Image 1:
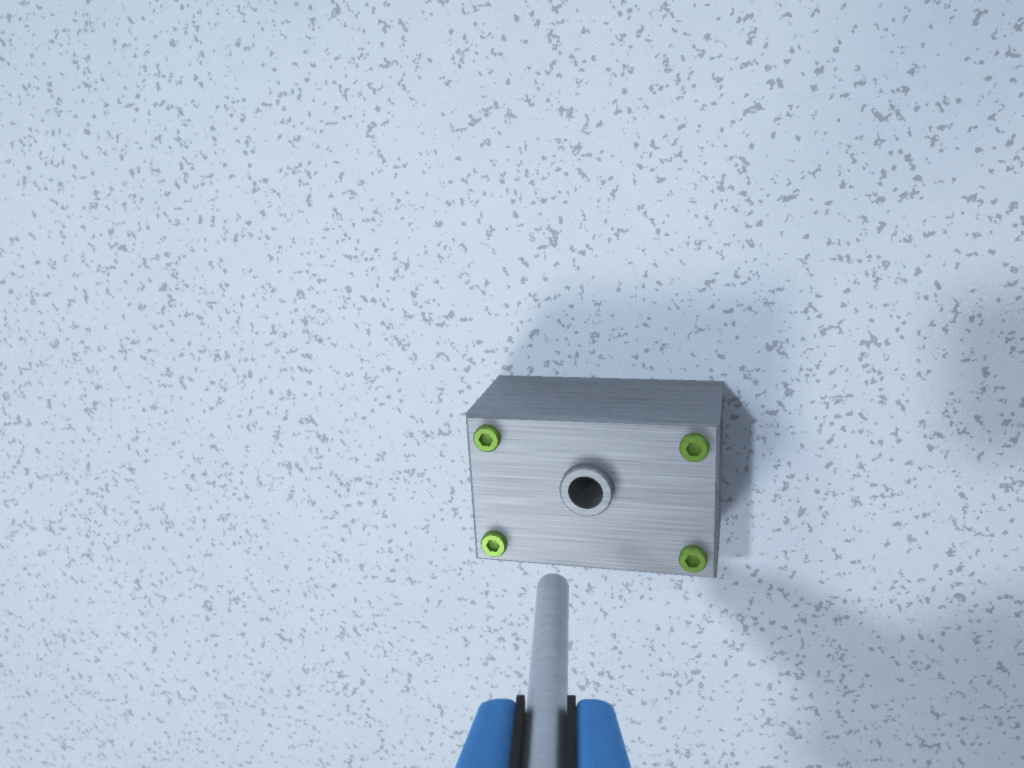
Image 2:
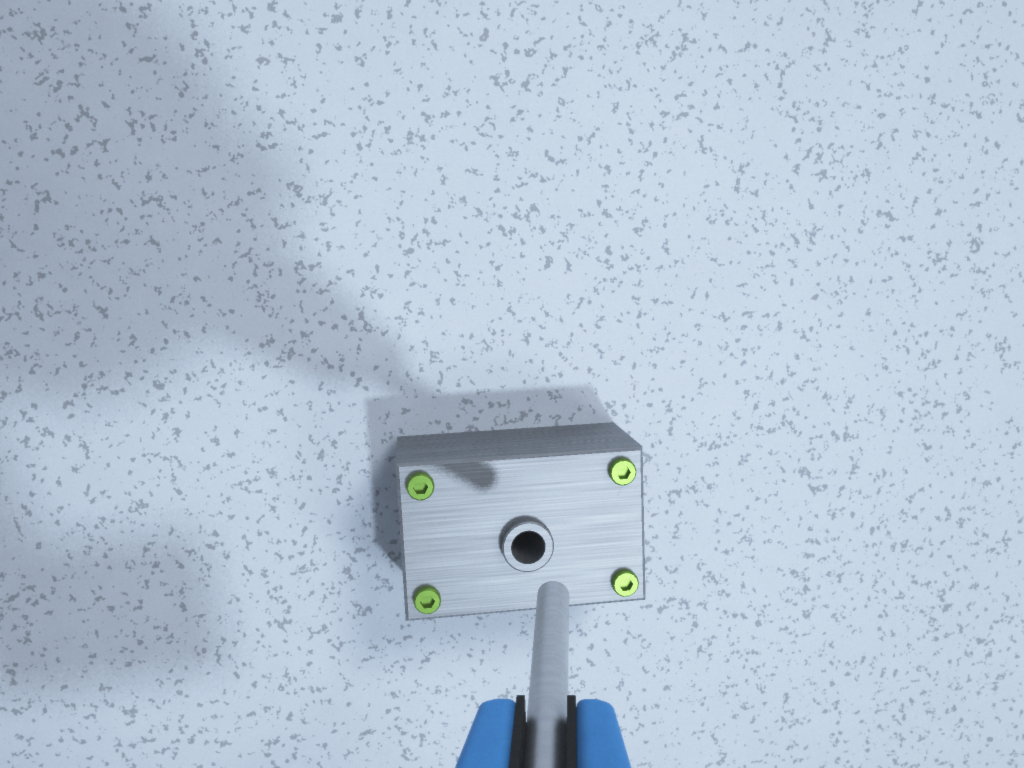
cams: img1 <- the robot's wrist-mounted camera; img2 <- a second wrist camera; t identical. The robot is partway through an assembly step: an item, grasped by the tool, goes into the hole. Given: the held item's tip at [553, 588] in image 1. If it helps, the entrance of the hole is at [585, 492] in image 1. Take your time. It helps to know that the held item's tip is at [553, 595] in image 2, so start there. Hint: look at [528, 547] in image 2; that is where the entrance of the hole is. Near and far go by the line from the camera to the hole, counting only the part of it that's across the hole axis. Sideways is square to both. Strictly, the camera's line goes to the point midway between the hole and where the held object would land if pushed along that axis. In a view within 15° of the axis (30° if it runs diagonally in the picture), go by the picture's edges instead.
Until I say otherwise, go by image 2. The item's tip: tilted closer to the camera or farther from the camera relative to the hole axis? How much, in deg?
closer, 0.8 degrees
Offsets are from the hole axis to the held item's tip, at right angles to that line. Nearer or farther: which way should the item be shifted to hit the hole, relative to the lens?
Farther
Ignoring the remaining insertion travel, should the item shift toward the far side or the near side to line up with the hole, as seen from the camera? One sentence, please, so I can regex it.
It should shift toward the far side.
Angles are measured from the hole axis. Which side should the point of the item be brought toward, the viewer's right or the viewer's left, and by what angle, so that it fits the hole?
The viewer's left, 11.7°
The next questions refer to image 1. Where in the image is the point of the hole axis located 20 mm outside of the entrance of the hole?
[569, 532]
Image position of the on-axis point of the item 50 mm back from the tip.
[544, 752]
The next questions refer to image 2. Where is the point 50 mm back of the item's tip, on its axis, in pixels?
[545, 762]
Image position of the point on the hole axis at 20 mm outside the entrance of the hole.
[540, 578]
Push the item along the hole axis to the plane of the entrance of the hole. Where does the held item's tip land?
[527, 535]
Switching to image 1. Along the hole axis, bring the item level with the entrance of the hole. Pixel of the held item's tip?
[585, 504]
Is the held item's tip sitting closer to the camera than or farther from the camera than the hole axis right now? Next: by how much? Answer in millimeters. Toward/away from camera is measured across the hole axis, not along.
farther, 2.9 mm
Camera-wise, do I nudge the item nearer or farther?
nearer
